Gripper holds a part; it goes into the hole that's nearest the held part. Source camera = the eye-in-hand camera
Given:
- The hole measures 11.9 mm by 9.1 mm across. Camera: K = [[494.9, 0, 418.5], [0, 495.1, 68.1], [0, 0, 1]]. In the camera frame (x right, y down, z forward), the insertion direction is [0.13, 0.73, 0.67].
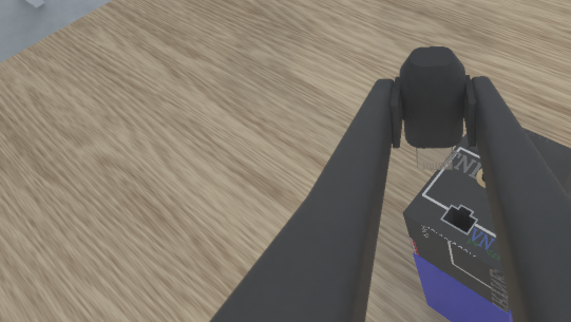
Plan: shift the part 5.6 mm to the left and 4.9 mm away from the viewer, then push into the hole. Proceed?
Not yet. That move goes the wrong way. Tilt the part's back end 5° to the left, pivoting on its tip. Turn it 36° clockwise, as seen from its back end. Shift the part 5.6 mm to the right and 4.9 mm away from the viewer. Then slide it straight in.
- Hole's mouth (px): (459, 219)
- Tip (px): (434, 162)
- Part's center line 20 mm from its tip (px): (433, 123)
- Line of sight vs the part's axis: 36°
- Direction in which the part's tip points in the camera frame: [0.04, 0.73, 0.69]
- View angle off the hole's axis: 30°
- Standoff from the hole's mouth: 47.0 mm
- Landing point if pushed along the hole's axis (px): (447, 232)
